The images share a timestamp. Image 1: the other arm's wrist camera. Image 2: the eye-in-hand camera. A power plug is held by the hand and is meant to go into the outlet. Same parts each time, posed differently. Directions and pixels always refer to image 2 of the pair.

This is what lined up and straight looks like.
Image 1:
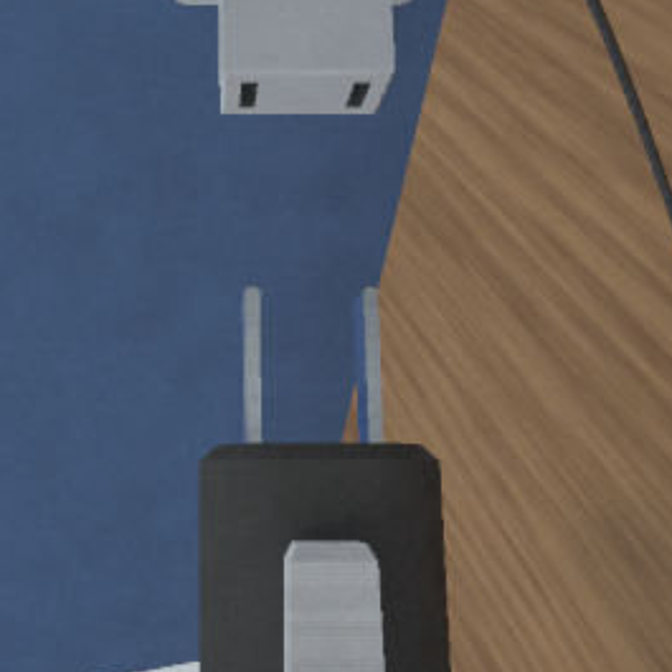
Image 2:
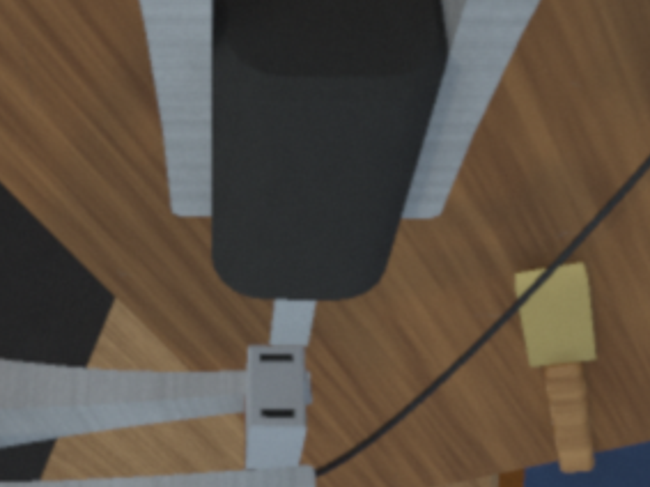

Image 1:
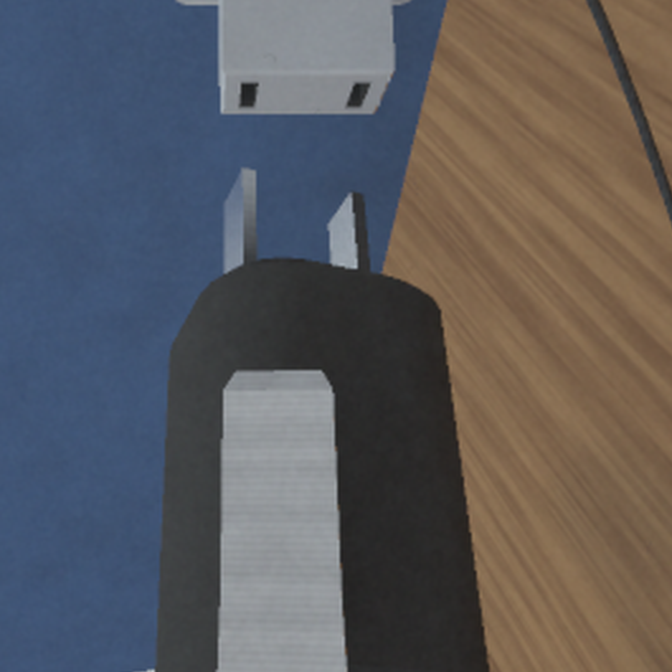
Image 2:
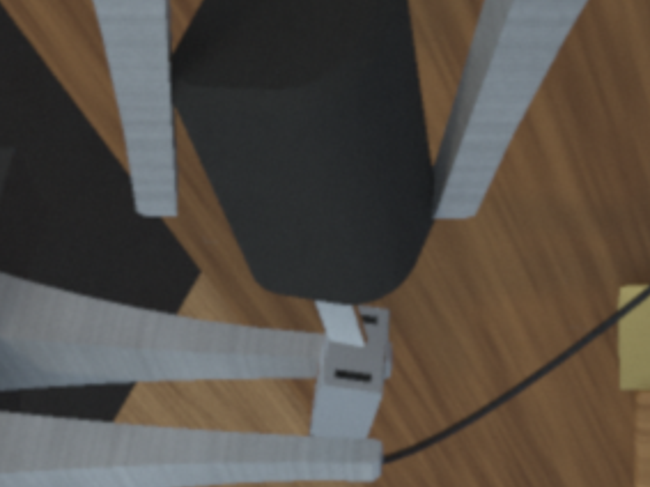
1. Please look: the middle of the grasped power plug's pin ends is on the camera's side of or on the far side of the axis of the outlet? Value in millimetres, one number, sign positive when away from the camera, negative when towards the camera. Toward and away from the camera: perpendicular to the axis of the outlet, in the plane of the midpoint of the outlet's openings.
-1.5
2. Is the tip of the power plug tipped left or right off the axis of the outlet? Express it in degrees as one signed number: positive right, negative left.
20
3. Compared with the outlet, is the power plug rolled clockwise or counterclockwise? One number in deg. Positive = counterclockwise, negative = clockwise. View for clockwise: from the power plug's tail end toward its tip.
-16
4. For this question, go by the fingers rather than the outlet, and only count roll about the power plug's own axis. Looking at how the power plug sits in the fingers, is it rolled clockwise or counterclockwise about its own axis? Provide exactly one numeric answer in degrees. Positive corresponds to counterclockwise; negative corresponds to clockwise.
-25
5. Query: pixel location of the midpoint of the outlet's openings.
(356, 346)
